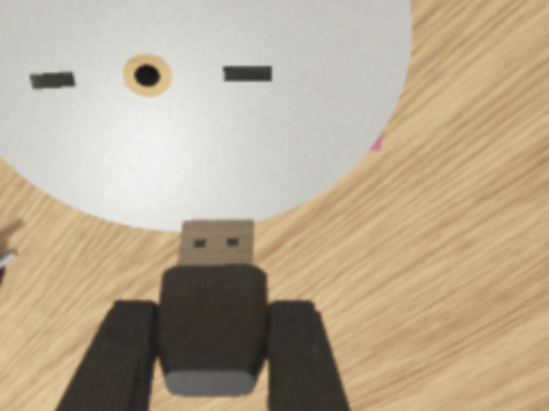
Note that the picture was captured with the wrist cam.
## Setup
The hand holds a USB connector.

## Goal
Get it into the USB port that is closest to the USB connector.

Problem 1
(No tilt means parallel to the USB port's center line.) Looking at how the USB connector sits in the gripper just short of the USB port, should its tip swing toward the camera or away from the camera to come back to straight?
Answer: Its tip should swing 2° away from the camera.
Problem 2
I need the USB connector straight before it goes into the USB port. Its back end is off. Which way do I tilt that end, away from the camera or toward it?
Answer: Toward the camera.
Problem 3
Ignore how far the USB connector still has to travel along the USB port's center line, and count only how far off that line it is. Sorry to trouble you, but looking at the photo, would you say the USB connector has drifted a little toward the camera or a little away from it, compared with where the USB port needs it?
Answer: toward
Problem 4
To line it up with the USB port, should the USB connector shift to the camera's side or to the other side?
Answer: the other side
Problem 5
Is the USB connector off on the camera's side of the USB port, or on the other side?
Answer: the camera's side
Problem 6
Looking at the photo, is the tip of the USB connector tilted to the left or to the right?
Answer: To the left.
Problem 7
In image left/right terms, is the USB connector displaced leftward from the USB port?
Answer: Yes
